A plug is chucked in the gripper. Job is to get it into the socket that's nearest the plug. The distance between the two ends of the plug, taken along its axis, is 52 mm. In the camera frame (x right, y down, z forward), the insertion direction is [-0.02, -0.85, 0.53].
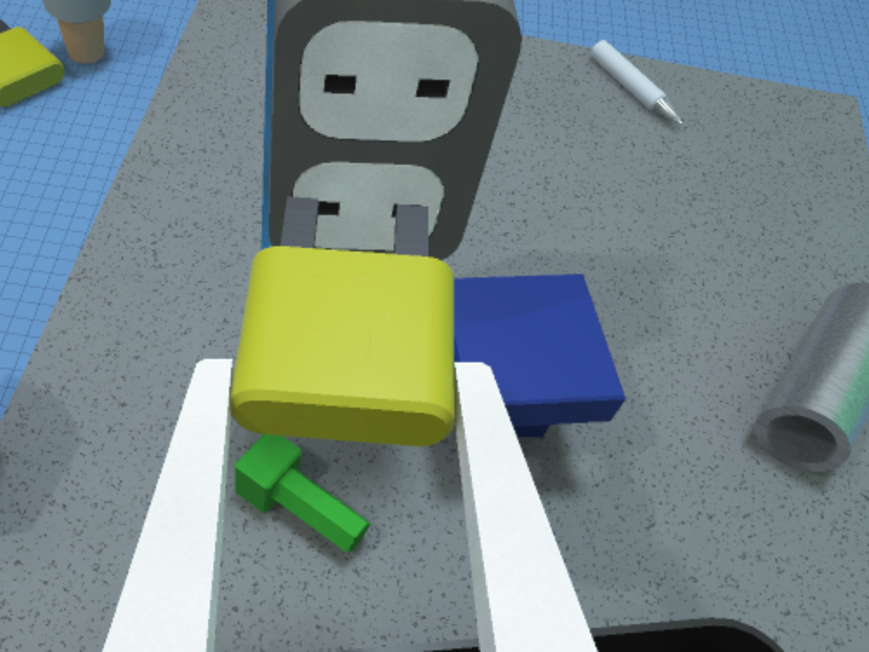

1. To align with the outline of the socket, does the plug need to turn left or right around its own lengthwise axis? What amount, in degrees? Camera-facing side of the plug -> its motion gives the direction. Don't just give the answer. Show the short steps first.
Across its leading end, its midline runs from (287, 202) to (427, 211)
Matched to the socket, that would run from (287, 199) to (427, 214)
So it's rolled about 3° left
Final answer: 3° right
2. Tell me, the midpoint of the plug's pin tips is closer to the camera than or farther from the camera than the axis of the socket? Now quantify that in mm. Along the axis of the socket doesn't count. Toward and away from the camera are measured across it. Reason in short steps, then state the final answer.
Leading end at (357, 207), socket at (386, 86)
Gap along the axis ≈ 45.0 mm
Pushed straight in, it lands at (348, 64)
Its miss has a component of 26.5 px closer to the camera
Scale that way ≈ 3.66 px/mm
Offset = 26.5 / 3.66 = 7.2 mm
Final answer: 7.2 mm closer
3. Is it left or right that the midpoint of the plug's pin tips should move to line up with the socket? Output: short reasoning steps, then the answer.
Leading end at (357, 207), socket at (386, 86)
Gap along the axis ≈ 45.0 mm
Pushed straight in, it lands at (348, 64)
Its miss has a component of 36.3 px left
Scale that way ≈ 4.33 px/mm
Offset = 36.3 / 4.33 = 8.4 mm
Final answer: Right
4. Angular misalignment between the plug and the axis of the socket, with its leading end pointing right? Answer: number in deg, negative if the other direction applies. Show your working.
Leading end at (357, 207)
50 mm back along its center line: (340, 414)
If it were straight, that would be at (370, 418)
The difference has a component of 29.1 px left
At about 5.85 px/mm, that's 29.1 / 5.85 = 5.0 mm
Its back end leans asin(5.0 / 50) = 6° that way, so its leading end points right
Final answer: 6
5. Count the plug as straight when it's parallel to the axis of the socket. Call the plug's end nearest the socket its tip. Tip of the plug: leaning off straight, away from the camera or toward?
Away
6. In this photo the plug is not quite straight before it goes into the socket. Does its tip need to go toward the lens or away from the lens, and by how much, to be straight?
Toward the lens, 2°
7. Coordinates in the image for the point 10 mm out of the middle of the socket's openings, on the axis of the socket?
(389, 115)
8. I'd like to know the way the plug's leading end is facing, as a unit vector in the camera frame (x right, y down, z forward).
[0.08, -0.84, 0.54]
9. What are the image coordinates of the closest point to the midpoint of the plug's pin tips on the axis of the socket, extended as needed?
(400, 227)
